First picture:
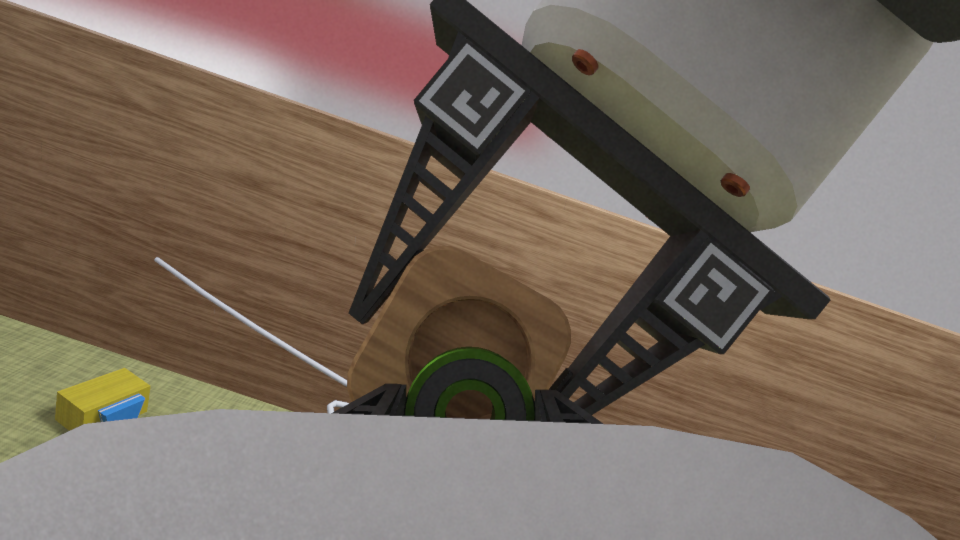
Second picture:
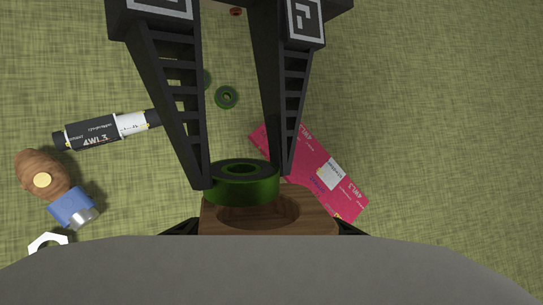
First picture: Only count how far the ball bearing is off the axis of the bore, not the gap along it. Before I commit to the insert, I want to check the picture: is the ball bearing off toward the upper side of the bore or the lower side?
It's off toward the lower side in the picture.
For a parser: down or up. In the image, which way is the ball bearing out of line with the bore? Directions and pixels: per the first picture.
down
